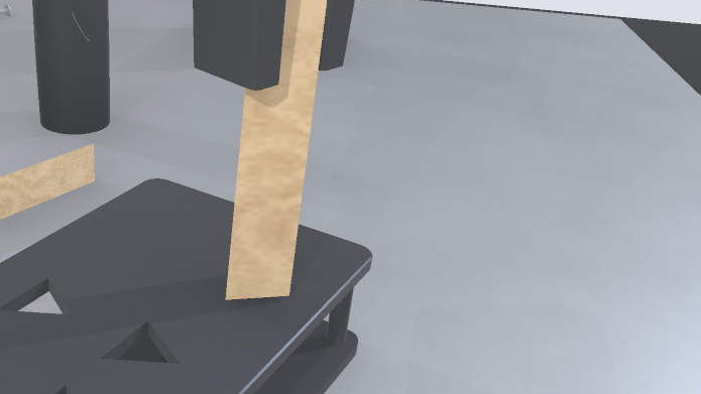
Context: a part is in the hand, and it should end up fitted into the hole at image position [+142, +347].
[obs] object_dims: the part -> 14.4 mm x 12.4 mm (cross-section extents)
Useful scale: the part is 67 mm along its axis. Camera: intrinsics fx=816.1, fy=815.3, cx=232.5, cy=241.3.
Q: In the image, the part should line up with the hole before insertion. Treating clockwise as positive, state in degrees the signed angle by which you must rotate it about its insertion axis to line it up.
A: +18°
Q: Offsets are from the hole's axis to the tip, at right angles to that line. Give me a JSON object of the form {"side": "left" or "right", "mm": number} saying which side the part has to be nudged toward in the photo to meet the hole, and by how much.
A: {"side": "left", "mm": 21.7}
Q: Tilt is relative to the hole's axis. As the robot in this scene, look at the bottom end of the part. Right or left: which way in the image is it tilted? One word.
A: left
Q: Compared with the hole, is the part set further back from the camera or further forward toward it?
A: Further back
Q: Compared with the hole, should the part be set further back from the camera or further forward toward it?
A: Further forward
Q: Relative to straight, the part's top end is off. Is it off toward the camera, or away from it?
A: away
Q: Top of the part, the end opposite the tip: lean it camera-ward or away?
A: Camera-ward
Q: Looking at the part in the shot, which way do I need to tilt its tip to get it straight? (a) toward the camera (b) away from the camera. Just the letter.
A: b
